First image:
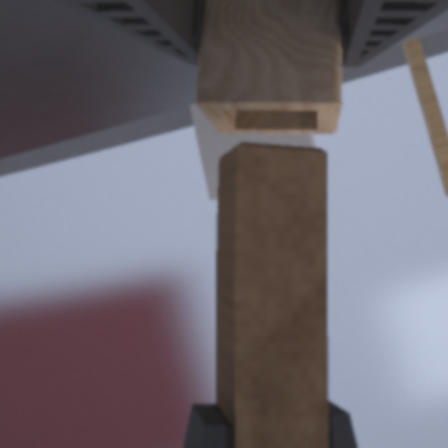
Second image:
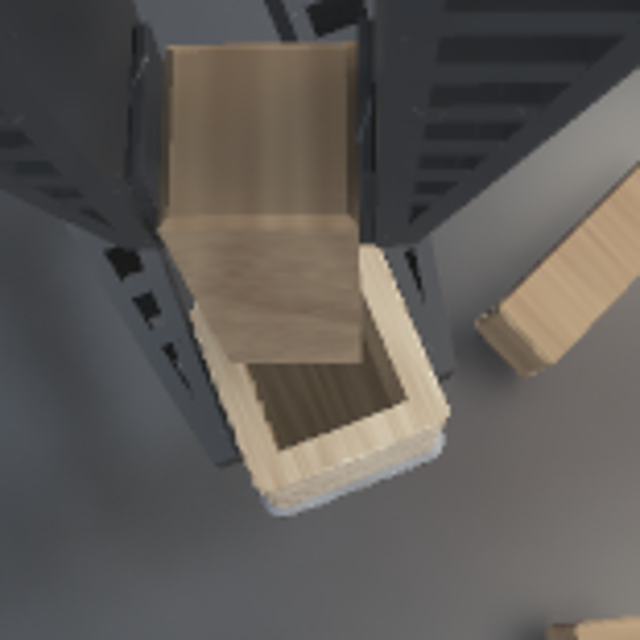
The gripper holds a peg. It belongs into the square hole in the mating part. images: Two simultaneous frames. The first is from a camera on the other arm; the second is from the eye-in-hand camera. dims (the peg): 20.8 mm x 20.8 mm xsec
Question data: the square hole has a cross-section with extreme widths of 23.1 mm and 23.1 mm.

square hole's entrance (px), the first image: (272, 120)
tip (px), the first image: (270, 151)
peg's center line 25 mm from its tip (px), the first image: (268, 256)
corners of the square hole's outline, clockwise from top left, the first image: (221, 109), (318, 110), (317, 130), (234, 129)
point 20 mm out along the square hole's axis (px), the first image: (271, 198)
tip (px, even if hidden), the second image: (296, 301)
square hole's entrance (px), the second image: (317, 362)
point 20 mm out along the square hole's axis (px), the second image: (312, 339)
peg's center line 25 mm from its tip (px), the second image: (287, 261)
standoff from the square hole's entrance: 9.4 mm
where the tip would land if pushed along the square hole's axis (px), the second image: (298, 313)
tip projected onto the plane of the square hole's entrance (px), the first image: (271, 112)
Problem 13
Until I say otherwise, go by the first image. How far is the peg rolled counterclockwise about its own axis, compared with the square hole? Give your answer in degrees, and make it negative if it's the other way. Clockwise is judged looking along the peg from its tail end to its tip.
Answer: -21
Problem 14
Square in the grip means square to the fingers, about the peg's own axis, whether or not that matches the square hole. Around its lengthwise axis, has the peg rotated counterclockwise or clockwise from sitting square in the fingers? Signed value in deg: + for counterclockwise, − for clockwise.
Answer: 0
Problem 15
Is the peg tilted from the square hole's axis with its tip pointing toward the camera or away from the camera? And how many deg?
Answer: 0°
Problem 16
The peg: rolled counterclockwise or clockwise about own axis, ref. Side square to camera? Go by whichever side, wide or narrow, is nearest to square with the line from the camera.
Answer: clockwise
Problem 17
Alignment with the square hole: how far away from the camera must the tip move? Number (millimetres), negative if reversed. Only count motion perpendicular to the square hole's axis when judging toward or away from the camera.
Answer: +8.9
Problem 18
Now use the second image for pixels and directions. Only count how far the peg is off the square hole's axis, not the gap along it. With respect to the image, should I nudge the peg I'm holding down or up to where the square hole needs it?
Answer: down
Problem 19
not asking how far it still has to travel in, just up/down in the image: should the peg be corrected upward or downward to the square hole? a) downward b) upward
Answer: a
